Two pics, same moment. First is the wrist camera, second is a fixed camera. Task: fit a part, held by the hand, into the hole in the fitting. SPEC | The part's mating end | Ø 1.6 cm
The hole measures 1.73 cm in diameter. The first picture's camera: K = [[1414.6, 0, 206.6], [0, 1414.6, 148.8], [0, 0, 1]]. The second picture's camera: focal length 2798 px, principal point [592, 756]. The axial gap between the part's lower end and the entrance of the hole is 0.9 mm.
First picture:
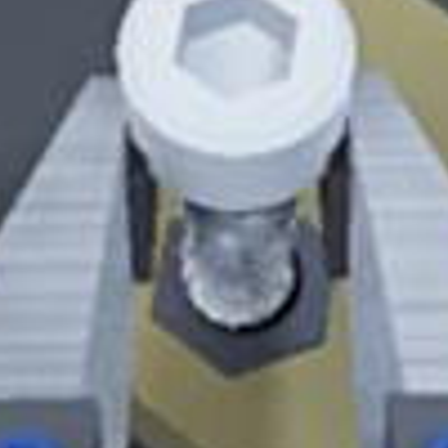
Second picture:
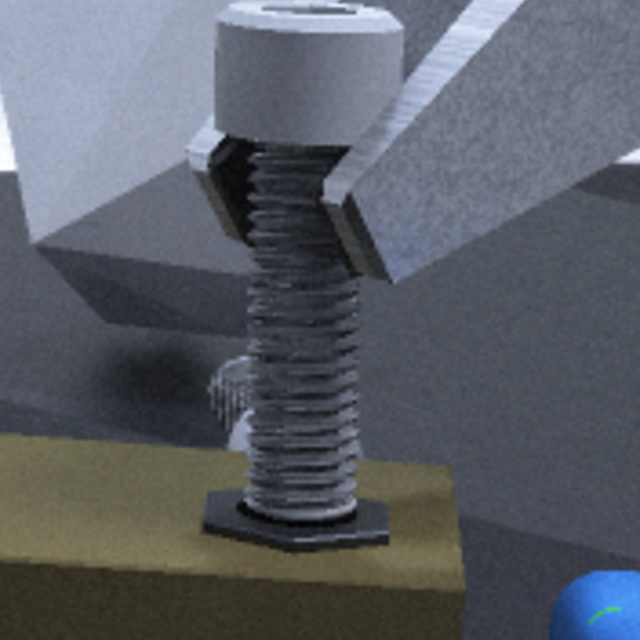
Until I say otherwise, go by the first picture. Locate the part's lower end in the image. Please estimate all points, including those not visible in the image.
[238, 274]
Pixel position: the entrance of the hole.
[244, 278]
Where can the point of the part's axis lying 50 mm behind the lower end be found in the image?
[236, 119]
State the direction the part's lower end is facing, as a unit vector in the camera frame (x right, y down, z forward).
[0.02, 0.44, 0.90]
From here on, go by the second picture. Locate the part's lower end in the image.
[300, 506]
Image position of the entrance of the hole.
[297, 510]
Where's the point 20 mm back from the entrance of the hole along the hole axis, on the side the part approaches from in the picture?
[305, 371]
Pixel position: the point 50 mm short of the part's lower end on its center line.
[307, 146]
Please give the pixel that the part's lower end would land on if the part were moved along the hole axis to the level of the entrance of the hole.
[300, 512]
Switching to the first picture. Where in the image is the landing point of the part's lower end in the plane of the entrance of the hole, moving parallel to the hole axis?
[238, 277]
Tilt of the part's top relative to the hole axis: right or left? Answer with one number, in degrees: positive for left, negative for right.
-1
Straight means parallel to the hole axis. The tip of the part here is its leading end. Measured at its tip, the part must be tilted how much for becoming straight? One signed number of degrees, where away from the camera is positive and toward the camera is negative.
+2°
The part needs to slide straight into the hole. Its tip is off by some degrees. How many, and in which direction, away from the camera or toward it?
2 degrees, toward the camera.
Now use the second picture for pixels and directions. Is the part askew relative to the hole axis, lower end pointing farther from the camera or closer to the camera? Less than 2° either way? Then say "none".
none
